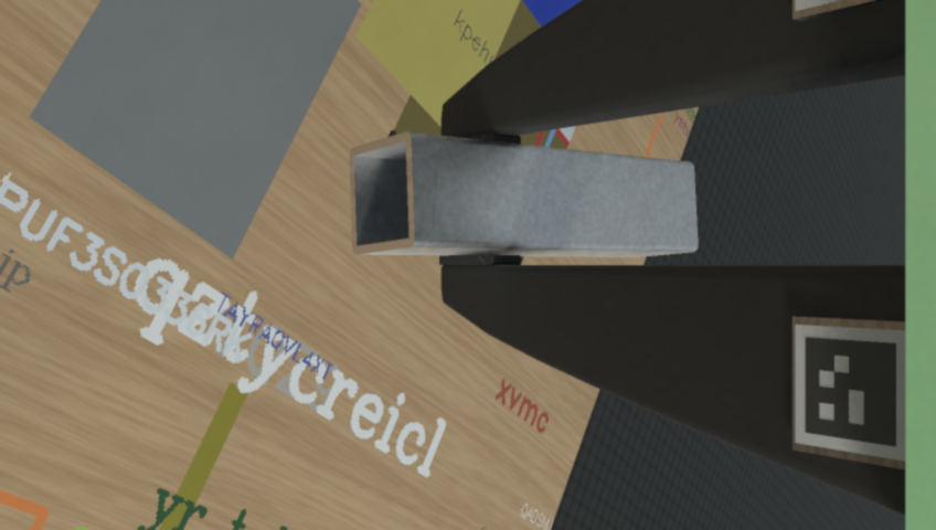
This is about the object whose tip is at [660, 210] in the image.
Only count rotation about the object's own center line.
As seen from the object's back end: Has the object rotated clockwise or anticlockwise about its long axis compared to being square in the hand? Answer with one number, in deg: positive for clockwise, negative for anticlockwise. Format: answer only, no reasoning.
-4
